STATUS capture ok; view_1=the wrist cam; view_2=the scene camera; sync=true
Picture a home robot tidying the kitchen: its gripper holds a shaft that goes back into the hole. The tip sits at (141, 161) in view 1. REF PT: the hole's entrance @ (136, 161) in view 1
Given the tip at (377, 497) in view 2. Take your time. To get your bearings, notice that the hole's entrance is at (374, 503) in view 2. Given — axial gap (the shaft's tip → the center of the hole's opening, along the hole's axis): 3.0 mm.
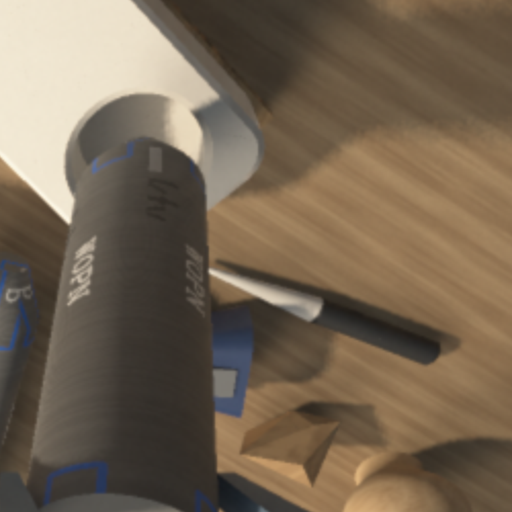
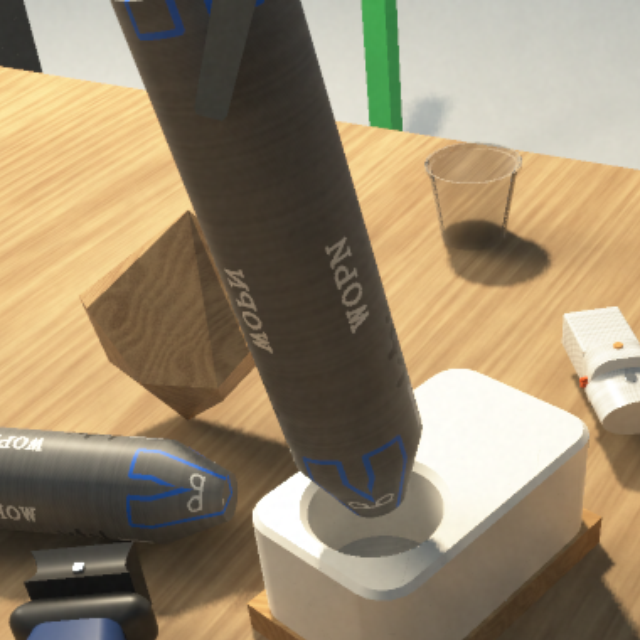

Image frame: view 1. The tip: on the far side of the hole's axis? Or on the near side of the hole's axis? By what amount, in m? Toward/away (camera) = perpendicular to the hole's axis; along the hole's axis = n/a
0.0007 m to the near side
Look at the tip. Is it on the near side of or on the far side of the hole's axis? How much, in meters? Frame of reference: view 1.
0.0007 m to the near side
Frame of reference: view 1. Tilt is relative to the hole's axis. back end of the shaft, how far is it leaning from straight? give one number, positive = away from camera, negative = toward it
+11°
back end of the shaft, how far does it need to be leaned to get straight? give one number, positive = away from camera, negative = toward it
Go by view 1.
-11°
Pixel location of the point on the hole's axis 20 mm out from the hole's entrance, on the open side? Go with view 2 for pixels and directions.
(369, 441)
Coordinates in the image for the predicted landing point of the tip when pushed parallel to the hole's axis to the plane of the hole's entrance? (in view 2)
(378, 506)
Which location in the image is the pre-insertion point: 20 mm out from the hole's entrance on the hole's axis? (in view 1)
(135, 186)
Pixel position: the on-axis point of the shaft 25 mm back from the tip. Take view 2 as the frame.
(350, 420)
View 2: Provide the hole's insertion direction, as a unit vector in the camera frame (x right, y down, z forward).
[0.09, 0.74, 0.66]
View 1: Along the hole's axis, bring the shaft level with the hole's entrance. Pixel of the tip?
(141, 158)
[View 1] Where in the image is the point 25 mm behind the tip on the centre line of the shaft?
(137, 212)
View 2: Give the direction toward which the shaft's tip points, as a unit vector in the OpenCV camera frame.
[0.27, 0.72, 0.64]
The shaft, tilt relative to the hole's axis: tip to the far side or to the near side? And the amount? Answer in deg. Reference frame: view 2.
1 degree to the near side
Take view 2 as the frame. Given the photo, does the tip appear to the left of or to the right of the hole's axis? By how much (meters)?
0.0007 m right
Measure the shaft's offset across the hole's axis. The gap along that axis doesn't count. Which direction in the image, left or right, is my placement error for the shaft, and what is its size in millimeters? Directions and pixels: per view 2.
Right, 0.7 mm
